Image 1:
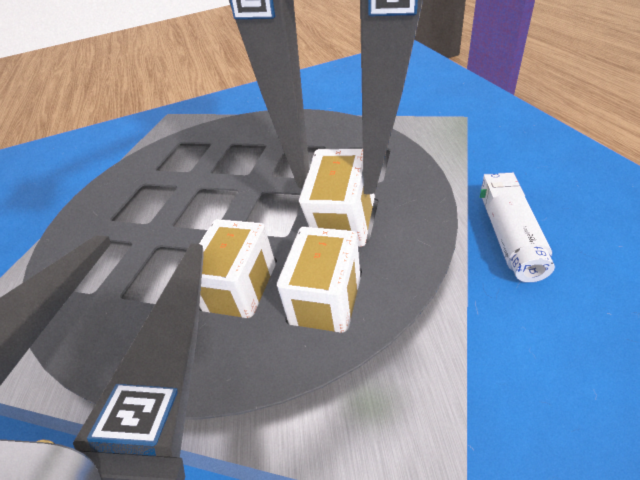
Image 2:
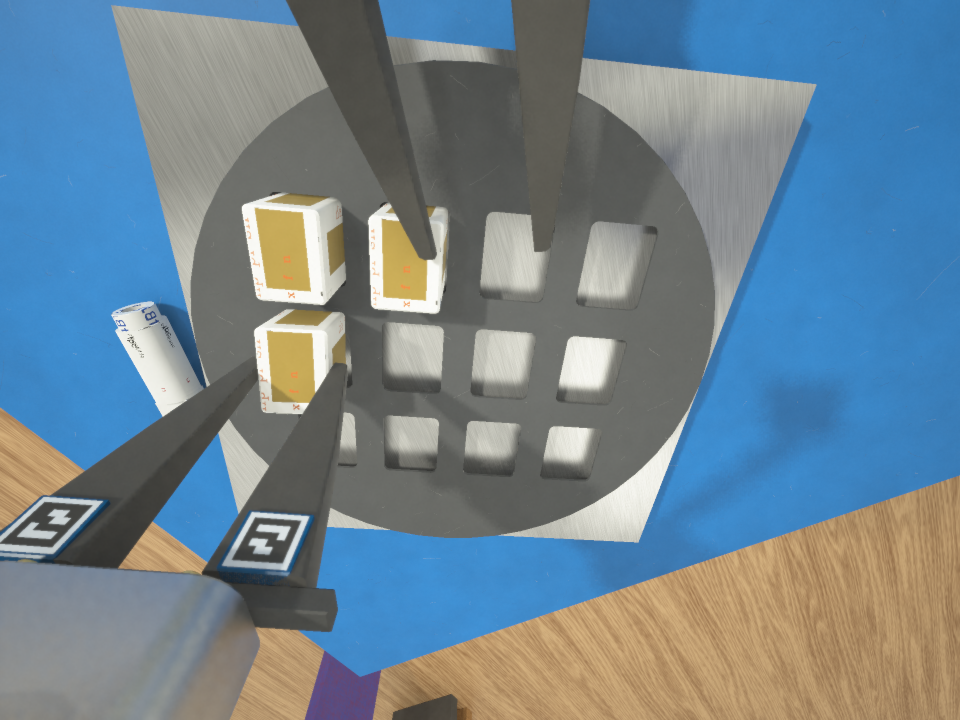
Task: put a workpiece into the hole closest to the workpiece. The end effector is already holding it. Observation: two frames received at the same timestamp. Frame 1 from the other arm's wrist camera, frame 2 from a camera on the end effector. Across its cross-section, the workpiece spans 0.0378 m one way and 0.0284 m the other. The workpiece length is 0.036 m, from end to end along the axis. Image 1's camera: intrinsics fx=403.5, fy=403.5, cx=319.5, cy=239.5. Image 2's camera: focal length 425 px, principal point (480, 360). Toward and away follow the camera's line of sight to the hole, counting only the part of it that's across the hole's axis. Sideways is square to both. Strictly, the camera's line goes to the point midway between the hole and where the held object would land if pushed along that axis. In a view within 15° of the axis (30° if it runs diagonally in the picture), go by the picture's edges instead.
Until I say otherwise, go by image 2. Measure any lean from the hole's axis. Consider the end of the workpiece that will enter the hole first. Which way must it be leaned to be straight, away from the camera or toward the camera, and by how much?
Toward the camera, 10°

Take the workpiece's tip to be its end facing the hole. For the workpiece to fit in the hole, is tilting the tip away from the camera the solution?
No

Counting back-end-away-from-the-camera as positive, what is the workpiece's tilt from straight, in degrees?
-10 degrees

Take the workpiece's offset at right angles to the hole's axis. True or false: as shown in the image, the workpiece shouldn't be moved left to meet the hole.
True

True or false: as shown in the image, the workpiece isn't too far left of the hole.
False

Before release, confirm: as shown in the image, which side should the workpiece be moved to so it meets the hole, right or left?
Right

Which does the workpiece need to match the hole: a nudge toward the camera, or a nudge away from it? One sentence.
It needs a nudge away from the camera.
